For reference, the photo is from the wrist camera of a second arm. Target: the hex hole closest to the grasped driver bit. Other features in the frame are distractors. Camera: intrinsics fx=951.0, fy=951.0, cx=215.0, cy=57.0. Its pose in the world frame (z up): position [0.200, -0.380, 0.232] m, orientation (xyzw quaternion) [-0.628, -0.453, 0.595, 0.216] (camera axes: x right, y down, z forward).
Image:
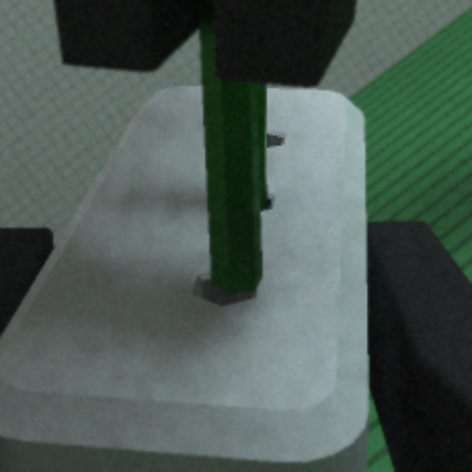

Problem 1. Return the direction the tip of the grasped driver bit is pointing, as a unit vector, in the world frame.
[0.02, -0.52, -0.85]

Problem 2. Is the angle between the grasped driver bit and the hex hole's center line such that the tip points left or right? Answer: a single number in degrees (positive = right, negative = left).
1

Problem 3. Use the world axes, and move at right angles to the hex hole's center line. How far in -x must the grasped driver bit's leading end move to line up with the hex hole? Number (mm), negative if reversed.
1.2

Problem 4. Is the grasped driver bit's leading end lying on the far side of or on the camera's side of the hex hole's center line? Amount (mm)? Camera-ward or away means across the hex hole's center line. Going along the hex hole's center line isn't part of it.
1.3 mm to the camera's side

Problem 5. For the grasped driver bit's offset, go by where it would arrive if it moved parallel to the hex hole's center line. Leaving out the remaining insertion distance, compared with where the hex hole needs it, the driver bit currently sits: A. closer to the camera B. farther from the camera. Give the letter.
A

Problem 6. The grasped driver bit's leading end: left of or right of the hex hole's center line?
Right

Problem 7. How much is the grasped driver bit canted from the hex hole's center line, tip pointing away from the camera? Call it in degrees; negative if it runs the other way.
-1

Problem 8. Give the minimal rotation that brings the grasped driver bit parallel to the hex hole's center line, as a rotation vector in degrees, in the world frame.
[-1, 1, 0]
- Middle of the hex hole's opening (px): (226, 285)
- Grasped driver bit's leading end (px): (237, 283)
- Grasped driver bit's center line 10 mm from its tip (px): (232, 168)
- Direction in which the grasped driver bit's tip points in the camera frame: [0.04, 0.96, 0.29]
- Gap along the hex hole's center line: 1.0 mm
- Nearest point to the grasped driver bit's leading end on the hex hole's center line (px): (226, 274)
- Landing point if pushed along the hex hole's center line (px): (237, 294)
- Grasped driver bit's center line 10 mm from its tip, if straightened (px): (235, 169)
